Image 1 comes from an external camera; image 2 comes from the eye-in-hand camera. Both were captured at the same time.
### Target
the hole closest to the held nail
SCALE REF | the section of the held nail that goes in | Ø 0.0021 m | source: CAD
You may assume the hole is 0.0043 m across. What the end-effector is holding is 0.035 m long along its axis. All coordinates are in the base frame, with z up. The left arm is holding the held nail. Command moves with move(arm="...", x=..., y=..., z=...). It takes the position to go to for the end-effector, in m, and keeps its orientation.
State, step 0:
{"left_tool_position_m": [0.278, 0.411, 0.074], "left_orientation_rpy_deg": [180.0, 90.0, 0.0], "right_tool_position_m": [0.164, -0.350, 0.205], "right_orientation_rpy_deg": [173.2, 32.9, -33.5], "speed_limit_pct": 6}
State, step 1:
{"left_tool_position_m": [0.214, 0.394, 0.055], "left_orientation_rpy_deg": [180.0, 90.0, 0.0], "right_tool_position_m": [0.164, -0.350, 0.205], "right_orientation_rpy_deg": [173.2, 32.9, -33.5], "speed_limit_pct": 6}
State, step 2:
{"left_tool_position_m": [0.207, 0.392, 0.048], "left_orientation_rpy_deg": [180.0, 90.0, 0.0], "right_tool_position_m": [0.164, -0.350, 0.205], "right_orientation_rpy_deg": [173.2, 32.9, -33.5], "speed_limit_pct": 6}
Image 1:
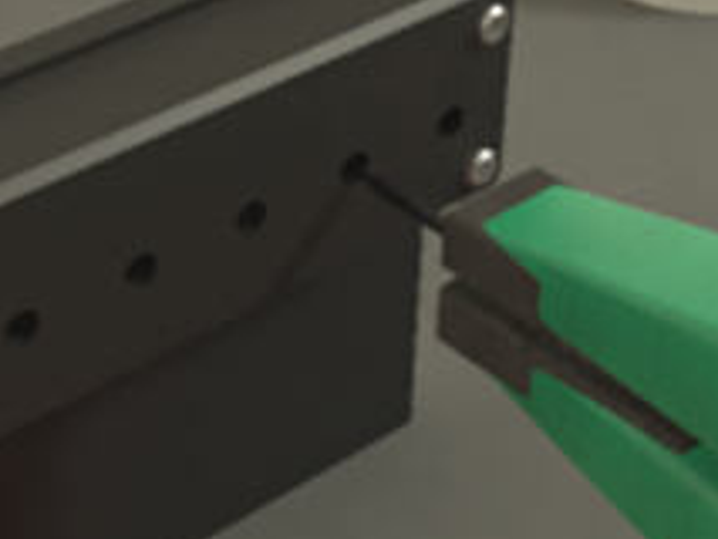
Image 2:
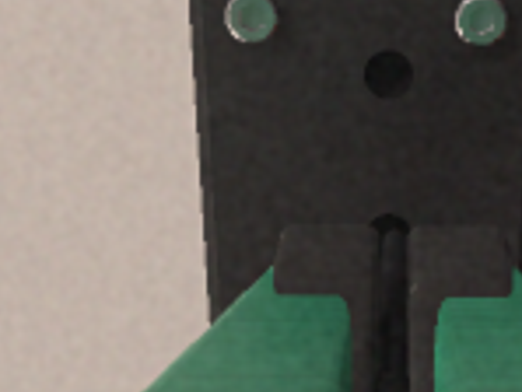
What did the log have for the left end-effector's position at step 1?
[0.214, 0.394, 0.055]
